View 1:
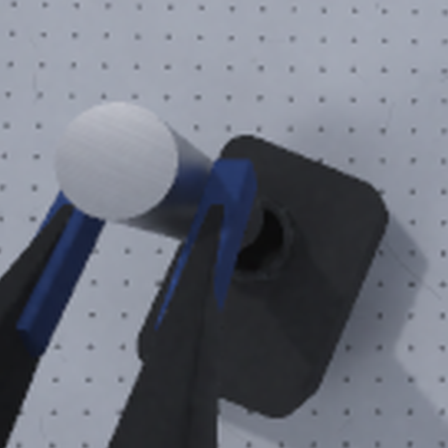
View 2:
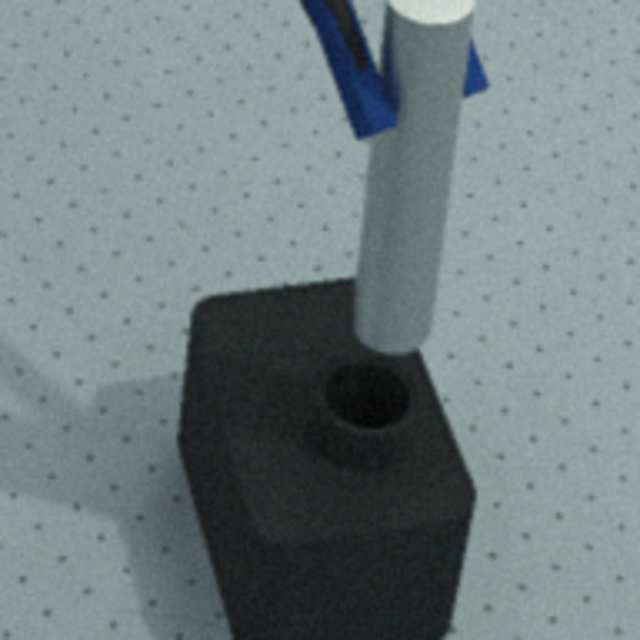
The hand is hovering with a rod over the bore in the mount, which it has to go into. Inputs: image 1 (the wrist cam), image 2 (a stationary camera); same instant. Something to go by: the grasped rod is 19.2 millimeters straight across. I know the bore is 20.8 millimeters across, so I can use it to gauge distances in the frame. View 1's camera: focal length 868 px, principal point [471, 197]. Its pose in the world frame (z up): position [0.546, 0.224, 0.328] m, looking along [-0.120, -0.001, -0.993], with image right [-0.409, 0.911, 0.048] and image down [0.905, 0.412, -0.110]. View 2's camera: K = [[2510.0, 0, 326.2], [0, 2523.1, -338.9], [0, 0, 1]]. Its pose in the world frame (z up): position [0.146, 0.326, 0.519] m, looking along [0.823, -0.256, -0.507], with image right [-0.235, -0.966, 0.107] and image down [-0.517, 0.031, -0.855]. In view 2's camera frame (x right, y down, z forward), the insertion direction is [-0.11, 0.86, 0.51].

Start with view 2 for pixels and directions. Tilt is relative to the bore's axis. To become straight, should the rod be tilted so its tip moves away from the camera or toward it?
It should be tilted so its tip moves toward the camera.
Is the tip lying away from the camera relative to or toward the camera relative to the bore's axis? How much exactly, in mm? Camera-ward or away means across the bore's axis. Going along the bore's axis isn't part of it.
2.4 mm toward
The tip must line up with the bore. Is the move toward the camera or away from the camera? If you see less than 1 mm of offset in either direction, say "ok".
away
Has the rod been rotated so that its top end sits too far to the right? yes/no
no
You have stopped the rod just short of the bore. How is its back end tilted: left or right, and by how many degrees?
Left, 2°
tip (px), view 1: [227, 217]
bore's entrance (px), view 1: [248, 237]
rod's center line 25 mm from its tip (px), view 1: [209, 208]
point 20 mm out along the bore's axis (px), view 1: [233, 232]
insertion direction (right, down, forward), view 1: [-0.05, 0.11, 0.99]
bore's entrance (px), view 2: [367, 390]
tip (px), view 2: [391, 322]
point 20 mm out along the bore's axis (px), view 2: [377, 330]
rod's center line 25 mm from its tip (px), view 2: [400, 246]
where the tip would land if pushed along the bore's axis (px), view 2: [378, 400]
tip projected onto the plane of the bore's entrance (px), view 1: [247, 224]
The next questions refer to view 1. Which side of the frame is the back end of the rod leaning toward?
Right
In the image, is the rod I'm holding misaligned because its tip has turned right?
No
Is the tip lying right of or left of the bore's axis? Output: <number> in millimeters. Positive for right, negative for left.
-0.4
